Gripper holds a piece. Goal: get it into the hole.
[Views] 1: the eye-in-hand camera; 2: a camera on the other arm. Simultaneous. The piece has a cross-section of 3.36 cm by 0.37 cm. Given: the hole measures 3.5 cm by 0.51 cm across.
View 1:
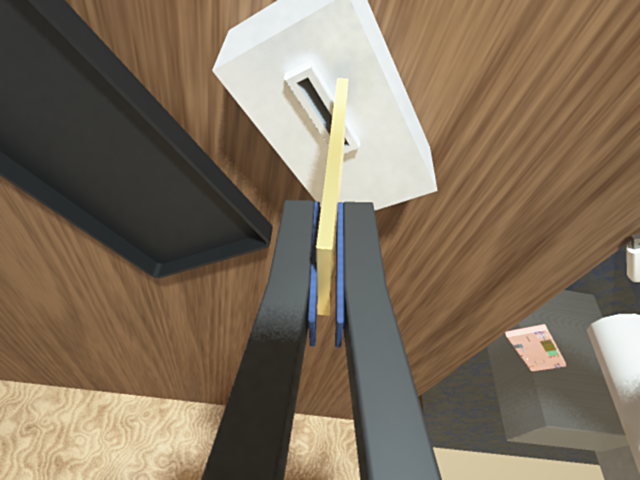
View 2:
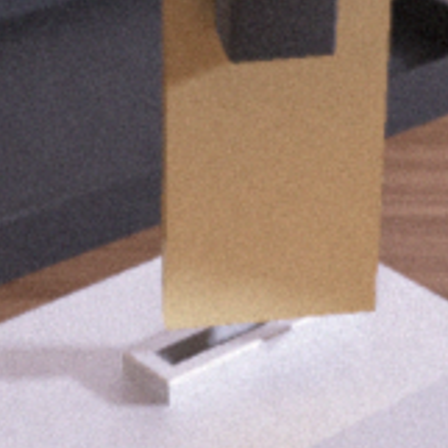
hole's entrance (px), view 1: (324, 116)
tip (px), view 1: (340, 119)
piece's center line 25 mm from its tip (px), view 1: (336, 161)
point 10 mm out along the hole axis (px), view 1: (323, 131)
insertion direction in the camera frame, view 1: [0.06, -0.79, 0.61]
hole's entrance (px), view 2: (246, 321)
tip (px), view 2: (269, 316)
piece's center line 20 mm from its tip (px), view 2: (271, 201)
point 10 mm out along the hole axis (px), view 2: (247, 267)
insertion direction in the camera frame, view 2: [0.01, 0.92, 0.40]
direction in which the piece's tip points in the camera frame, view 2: [0.01, 0.93, 0.36]
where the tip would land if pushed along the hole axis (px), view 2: (268, 341)
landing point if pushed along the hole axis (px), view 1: (341, 111)
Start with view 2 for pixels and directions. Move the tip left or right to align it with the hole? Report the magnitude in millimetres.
4 mm left
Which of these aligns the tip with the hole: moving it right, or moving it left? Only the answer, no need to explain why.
left
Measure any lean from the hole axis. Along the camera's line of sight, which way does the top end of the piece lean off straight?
Away from the camera
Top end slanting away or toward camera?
away
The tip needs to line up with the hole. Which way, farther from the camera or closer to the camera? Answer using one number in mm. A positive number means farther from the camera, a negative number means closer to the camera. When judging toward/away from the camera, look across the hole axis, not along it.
+6
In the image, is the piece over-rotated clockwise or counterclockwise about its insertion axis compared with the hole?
clockwise
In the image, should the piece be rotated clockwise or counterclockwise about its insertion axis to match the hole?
counterclockwise
